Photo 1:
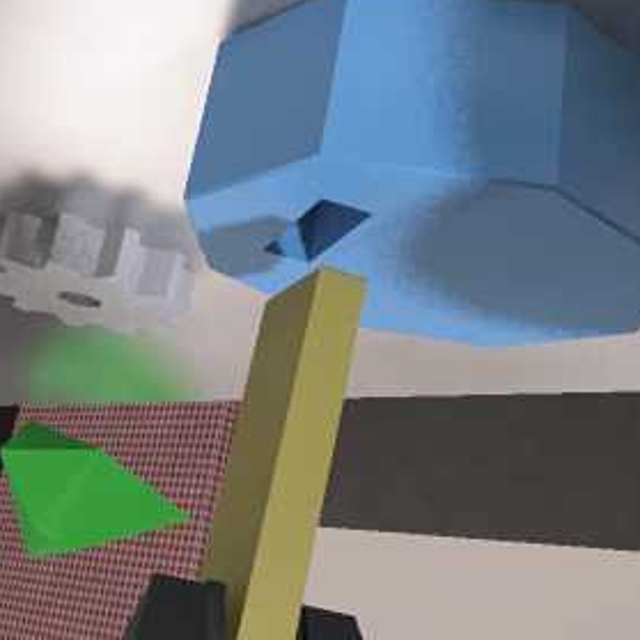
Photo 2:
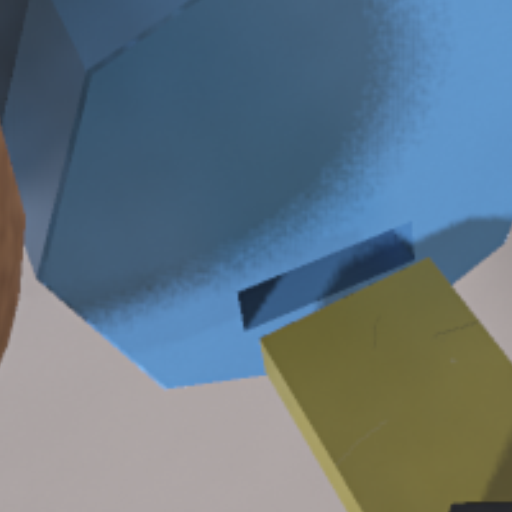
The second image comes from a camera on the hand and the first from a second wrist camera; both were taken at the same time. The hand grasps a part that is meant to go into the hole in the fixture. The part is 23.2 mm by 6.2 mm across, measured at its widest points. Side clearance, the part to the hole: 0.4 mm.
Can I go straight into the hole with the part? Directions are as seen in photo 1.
No. Tilt the part's back end 3° right, pivoting on its tip. Shift the part 1.2 mm left. Then slide it straight in.
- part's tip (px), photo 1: (313, 290)
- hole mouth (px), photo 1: (314, 233)
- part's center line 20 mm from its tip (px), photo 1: (278, 444)
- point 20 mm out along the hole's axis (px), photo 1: (289, 380)
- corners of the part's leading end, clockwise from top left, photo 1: (266, 300), (321, 264), (367, 279), (307, 313)
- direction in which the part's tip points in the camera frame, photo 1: [0.23, -0.87, 0.43]
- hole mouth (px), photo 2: (329, 275)
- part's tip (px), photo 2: (348, 312)
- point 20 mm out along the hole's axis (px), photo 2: (395, 380)
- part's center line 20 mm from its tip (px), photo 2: (426, 426)
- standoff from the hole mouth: 8.0 mm
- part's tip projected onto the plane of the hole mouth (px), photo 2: (323, 272)
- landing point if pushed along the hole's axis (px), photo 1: (323, 233)

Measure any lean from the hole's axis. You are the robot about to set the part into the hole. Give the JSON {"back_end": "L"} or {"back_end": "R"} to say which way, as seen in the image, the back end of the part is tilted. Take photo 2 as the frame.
{"back_end": "R"}

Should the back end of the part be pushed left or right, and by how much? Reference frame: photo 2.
Left, 2°
